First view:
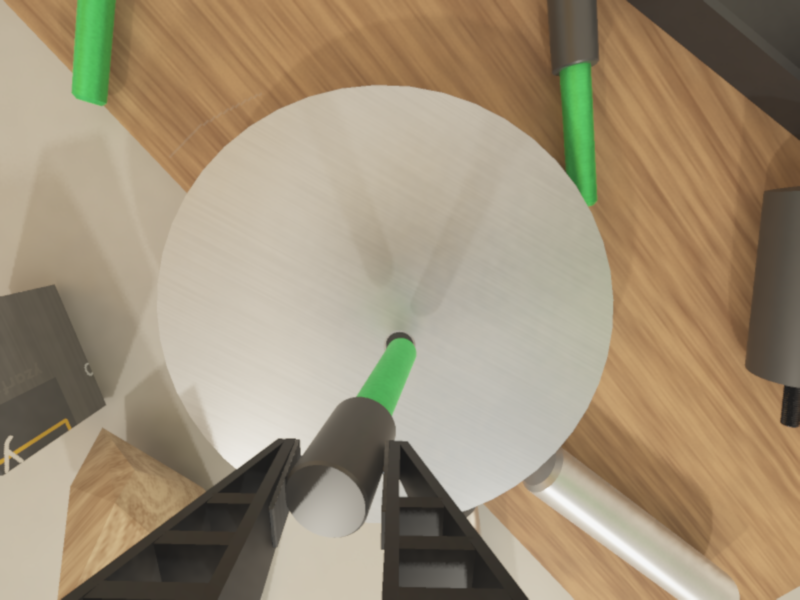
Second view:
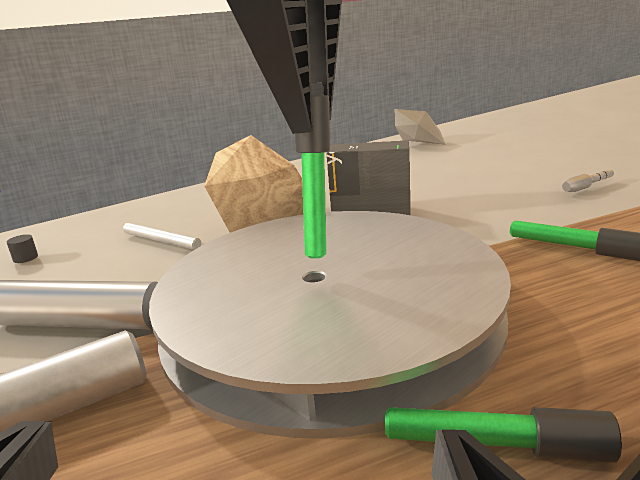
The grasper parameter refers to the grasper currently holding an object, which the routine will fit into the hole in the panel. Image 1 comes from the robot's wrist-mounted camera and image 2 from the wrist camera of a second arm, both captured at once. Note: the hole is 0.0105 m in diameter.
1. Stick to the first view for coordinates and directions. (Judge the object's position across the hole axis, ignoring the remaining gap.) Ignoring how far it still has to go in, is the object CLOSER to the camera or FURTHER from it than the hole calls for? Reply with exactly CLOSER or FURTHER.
CLOSER
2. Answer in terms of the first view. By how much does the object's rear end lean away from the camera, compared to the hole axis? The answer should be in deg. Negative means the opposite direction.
0
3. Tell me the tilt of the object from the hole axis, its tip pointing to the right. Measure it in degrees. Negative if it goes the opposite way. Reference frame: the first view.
11
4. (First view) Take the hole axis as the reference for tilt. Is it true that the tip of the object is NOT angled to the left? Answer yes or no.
yes
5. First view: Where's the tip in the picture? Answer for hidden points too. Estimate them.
(402, 351)
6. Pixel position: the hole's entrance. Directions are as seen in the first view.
(399, 345)
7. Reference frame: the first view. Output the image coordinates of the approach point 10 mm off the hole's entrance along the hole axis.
(399, 355)
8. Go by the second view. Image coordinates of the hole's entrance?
(314, 276)
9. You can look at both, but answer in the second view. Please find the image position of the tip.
(315, 256)
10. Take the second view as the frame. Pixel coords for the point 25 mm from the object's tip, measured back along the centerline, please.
(314, 203)
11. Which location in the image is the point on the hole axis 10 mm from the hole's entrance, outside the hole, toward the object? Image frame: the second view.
(312, 257)
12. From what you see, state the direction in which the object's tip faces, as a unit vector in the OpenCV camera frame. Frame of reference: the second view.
[0.02, 0.97, 0.23]
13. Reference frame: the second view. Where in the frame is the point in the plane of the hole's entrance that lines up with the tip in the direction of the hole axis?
(317, 277)
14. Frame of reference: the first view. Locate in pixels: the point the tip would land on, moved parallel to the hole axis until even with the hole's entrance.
(402, 340)
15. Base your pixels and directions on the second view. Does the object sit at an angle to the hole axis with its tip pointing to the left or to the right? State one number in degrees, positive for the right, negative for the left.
-4
